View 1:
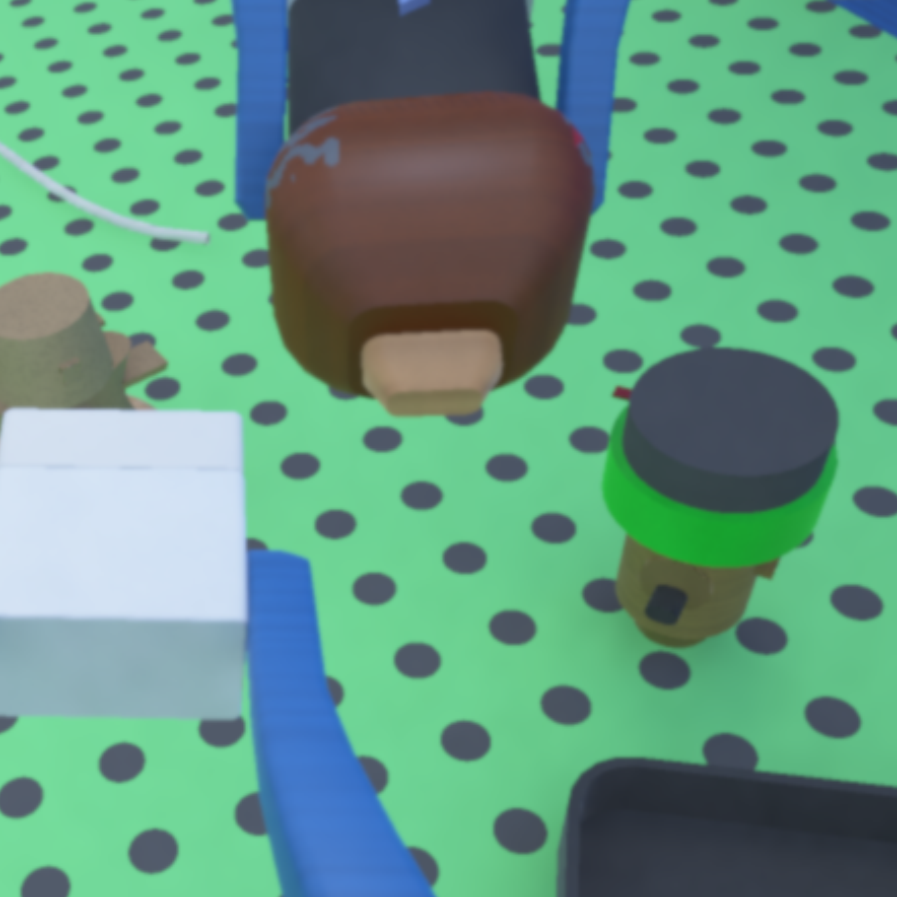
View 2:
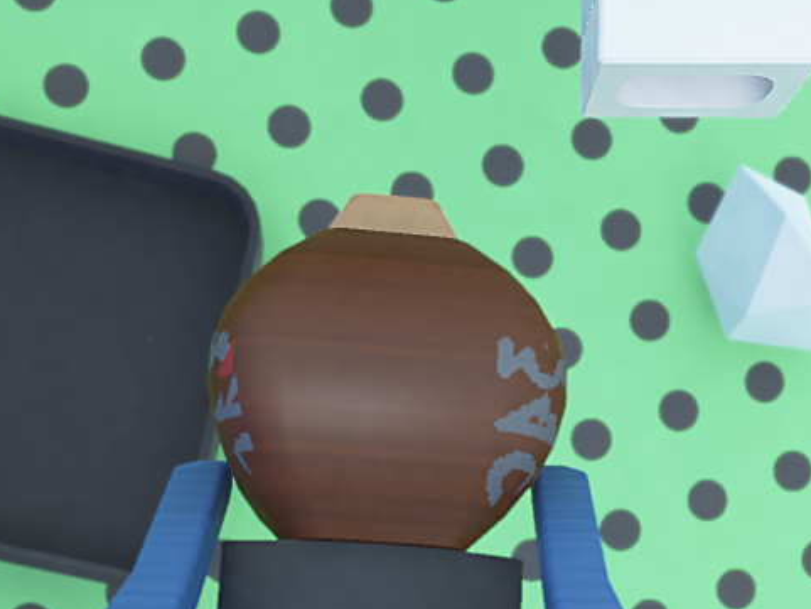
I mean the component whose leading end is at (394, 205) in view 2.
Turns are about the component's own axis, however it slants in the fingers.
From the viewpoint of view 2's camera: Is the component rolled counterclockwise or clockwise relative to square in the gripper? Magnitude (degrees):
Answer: 7° clockwise

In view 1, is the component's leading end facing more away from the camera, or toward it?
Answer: toward
